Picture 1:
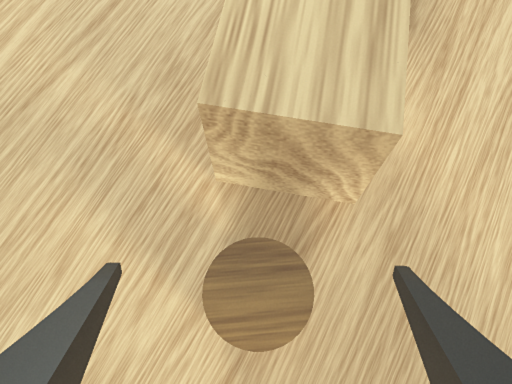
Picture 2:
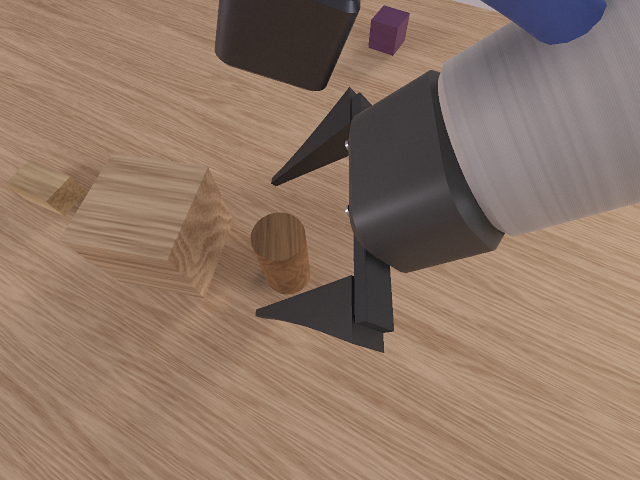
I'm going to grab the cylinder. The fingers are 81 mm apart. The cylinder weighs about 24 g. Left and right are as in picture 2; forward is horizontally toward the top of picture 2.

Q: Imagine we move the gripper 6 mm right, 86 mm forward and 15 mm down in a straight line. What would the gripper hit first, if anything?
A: The cylinder
